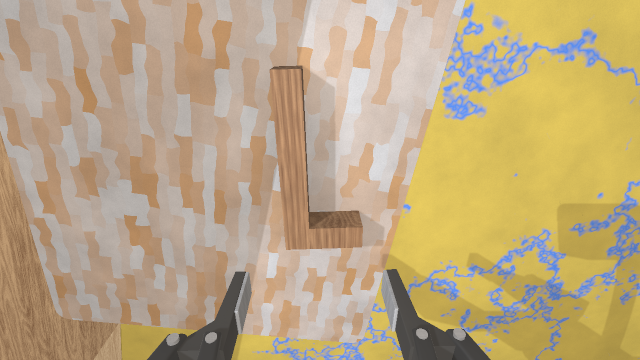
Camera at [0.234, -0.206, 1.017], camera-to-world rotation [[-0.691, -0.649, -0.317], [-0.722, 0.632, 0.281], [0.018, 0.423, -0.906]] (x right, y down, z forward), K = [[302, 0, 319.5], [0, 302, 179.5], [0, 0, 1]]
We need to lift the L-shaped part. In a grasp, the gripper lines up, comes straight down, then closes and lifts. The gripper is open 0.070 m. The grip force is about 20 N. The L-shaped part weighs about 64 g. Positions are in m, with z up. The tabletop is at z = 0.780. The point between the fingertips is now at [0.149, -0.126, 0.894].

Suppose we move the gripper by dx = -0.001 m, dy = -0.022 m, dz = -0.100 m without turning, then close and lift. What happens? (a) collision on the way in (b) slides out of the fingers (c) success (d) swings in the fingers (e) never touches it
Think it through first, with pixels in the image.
Open fingertips: [292, 179] and [378, 178]
Their height above the table: 0.015 m
Way in: a finger hits the L-shaped part at [291, 193].
Answer: a

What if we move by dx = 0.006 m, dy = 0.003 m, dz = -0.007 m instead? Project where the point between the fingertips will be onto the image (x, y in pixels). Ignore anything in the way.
[304, 269]

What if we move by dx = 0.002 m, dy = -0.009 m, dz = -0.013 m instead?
[325, 253]

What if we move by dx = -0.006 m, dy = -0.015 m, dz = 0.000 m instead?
[344, 271]

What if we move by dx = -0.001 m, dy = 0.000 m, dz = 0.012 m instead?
[317, 299]

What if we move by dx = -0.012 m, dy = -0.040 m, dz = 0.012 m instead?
[395, 268]

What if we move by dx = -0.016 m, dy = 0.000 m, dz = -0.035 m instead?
[333, 255]
